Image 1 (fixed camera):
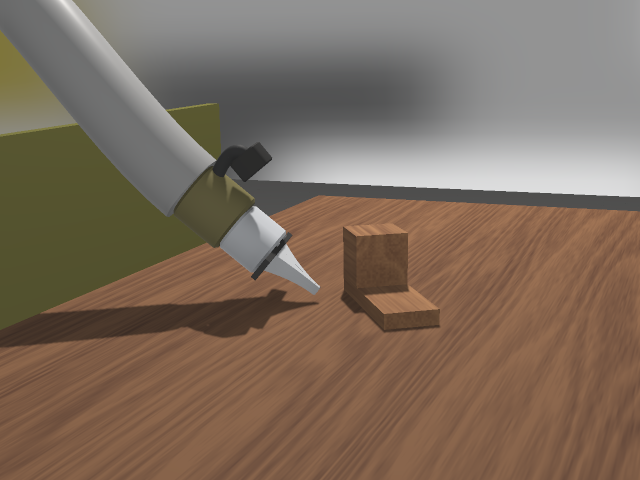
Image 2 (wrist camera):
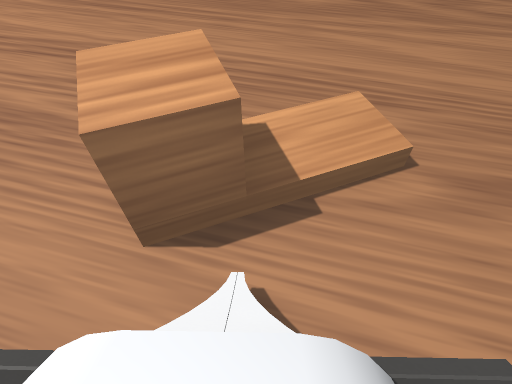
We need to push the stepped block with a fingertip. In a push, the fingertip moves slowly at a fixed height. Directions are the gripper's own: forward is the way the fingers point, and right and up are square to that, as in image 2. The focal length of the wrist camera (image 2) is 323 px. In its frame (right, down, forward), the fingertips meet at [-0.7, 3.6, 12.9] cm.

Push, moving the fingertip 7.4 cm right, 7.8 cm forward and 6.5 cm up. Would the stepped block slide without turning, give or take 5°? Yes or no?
No

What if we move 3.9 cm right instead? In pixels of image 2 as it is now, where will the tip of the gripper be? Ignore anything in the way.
[336, 284]
